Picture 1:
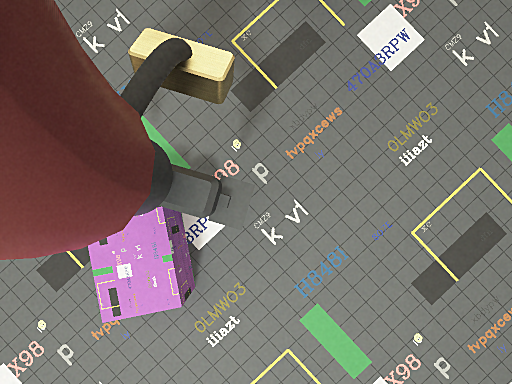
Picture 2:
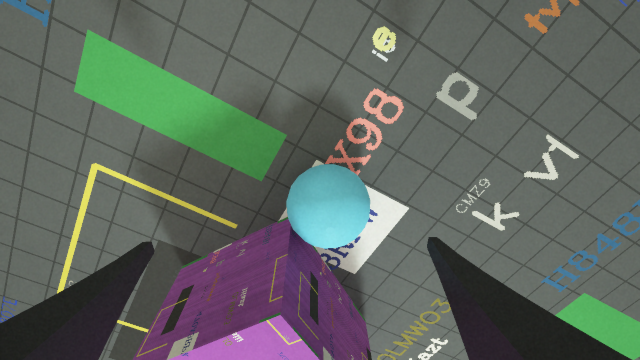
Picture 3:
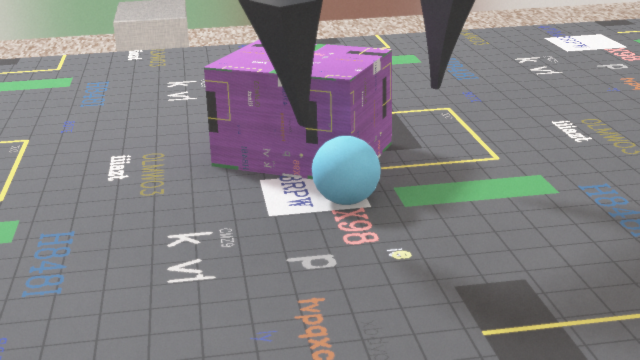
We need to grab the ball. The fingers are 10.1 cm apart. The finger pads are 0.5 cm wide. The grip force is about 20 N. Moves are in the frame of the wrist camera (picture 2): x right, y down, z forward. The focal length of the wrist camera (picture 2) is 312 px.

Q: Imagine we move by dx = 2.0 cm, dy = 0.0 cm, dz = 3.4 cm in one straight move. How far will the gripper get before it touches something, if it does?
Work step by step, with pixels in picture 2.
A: Path of the gripper's tip: (290, 243) to (338, 228)
Height above the table: 5.8 cm to 2.8 cm
Nothing is in the way.
Answer: All the way
